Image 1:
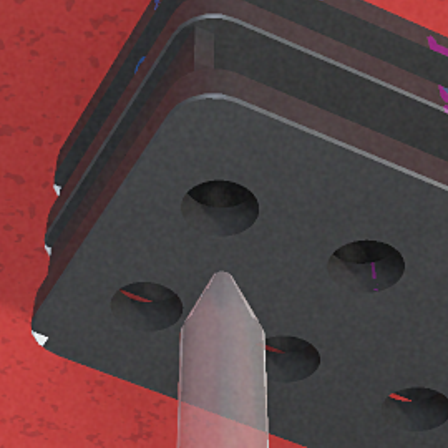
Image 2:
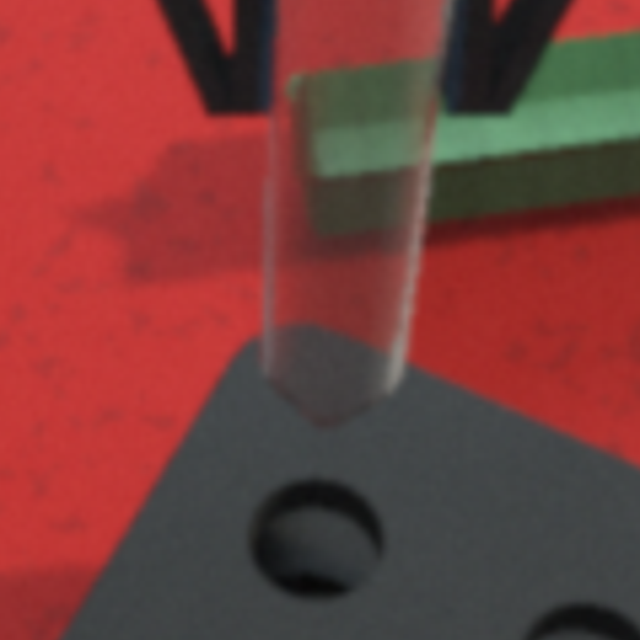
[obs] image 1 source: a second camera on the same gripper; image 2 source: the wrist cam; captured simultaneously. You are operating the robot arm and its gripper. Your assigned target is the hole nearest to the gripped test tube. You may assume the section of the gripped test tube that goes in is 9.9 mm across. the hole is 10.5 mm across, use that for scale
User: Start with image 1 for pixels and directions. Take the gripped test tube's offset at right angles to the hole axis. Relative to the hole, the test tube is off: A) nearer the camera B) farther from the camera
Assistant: A
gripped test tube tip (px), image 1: [222, 278]
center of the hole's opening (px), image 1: [219, 208]
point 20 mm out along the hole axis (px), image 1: [219, 327]
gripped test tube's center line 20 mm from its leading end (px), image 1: [222, 416]
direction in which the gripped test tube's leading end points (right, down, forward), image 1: [0.09, -0.56, 0.82]
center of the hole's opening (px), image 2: [315, 538]
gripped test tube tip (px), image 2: [326, 415]
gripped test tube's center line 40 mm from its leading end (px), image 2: [355, 87]
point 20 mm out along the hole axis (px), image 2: [326, 413]
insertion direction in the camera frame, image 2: [0.00, 0.53, 0.85]
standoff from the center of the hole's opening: 14.7 mm
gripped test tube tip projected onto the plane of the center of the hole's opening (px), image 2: [318, 506]
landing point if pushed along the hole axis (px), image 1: [222, 194]
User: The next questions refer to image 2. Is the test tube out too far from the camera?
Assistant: Yes
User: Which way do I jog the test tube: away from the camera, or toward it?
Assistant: toward
